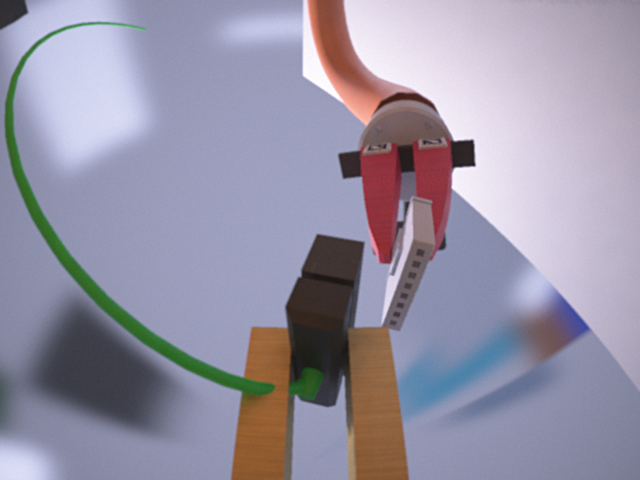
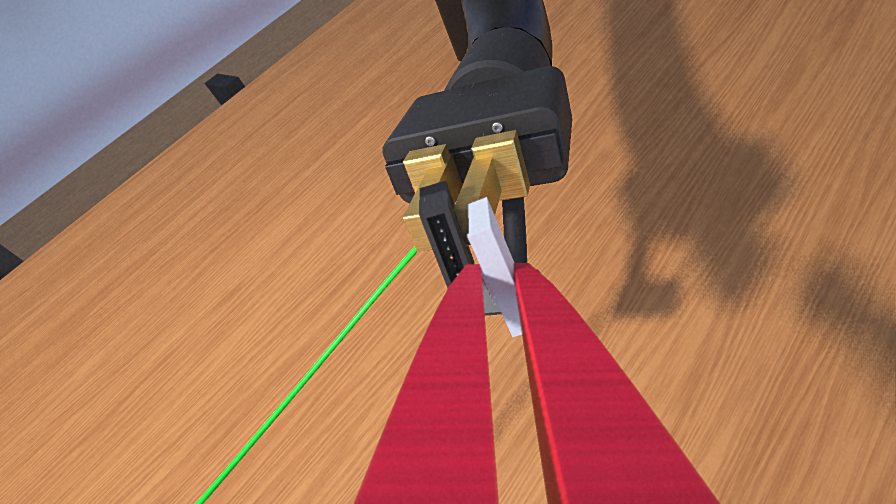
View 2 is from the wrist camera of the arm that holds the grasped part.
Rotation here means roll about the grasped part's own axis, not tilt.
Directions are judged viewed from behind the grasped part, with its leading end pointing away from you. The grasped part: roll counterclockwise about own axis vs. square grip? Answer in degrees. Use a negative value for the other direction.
21
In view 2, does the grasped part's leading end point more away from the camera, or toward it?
away
